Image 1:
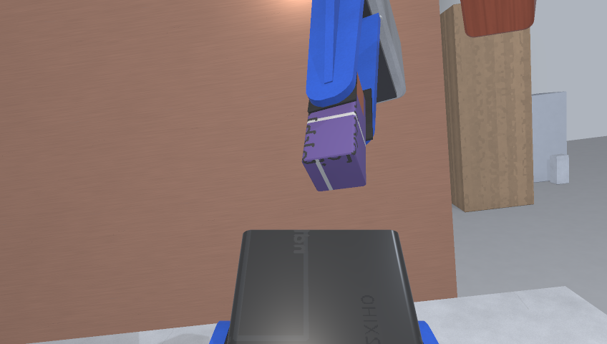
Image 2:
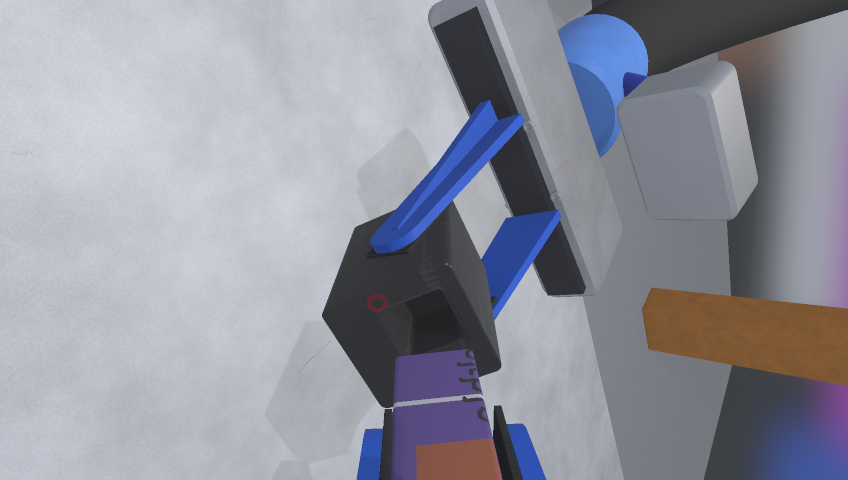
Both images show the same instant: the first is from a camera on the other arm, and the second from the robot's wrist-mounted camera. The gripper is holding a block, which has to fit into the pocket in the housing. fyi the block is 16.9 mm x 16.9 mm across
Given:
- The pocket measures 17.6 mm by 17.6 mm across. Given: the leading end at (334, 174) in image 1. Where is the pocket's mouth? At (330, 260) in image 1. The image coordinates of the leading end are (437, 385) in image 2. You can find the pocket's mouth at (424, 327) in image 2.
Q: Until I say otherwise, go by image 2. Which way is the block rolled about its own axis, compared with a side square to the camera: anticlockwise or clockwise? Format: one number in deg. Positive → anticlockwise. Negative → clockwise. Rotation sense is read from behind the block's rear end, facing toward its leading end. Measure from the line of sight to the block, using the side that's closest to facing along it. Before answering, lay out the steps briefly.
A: Across its leading end, its midline runs from (399, 389) to (475, 381)
Square to the camera, that would run from (399, 388) to (475, 382)
So it's rolled about 1° anticlockwise
Final answer: +1

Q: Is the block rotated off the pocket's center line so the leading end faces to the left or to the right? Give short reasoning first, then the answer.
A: Leading end at (437, 385)
20 mm back along its center line: (443, 448)
If it were straight, that would be at (436, 460)
The difference has a component of 5.9 px to the right
At about 5.44 px/mm, that's 5.9 / 5.44 = 1.1 mm
Its rear end leans asin(1.1 / 20) = 3° that way, so its leading end points to the left
Final answer: left

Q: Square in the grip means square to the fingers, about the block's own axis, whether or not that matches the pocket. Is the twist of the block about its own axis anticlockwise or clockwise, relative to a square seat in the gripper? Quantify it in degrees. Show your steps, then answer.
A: Across its leading end, its midline runs from (399, 389) to (475, 381)
Square in the fingers, that would run from (399, 386) to (475, 384)
So it's rolled about 5° anticlockwise
Final answer: 5° anticlockwise

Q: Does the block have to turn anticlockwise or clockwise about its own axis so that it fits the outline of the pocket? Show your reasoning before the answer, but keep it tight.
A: Across its leading end, its midline runs from (399, 389) to (475, 381)
Matched to the pocket, that would run from (403, 400) to (472, 370)
So it's rolled about 19° clockwise
Final answer: anticlockwise

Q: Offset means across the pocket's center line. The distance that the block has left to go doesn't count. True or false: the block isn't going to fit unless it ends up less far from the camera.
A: False

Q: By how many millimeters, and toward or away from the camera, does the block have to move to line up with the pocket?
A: 4.5 mm away from the camera.

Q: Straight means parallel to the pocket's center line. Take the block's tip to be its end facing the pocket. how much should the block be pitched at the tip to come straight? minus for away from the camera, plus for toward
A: +8°

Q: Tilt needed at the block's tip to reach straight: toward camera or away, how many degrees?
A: Toward, 8°

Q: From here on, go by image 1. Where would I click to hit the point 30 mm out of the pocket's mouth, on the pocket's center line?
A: (325, 180)

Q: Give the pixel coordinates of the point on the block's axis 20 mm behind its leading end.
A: (337, 129)

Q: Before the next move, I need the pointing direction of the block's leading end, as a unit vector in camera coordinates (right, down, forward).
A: [-0.10, 0.78, -0.62]

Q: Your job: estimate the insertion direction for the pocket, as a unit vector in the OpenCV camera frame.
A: [0.00, 0.71, -0.70]

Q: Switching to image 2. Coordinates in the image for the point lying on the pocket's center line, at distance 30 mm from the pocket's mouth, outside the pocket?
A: (421, 407)

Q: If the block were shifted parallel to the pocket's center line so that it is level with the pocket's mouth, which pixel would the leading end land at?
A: (437, 314)

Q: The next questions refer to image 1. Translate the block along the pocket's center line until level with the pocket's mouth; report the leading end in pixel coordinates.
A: (341, 250)

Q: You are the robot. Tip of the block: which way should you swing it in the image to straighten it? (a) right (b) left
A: a

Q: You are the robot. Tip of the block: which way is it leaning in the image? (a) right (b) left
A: b
